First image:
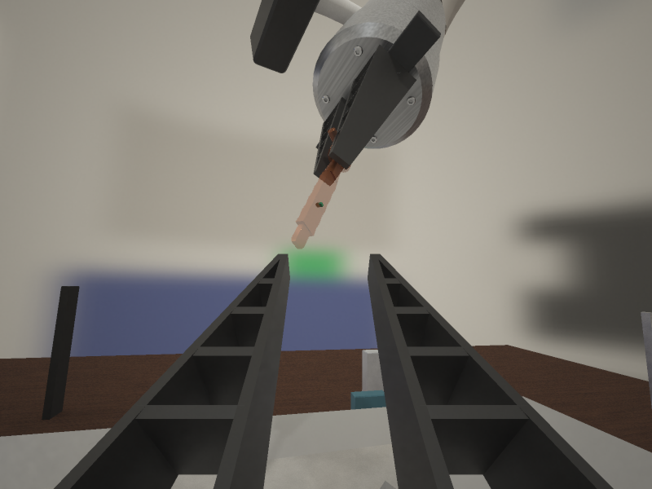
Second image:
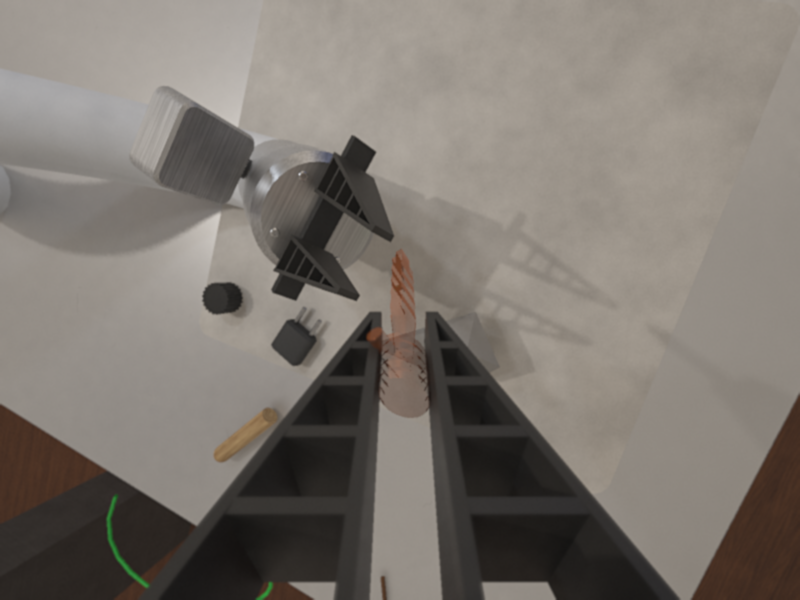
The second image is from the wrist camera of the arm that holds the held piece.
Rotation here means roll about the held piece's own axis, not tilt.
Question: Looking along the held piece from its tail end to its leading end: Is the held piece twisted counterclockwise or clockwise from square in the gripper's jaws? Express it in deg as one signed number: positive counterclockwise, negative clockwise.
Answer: 29.9
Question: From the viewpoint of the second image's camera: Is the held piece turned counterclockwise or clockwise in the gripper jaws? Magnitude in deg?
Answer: counterclockwise, 29.9°
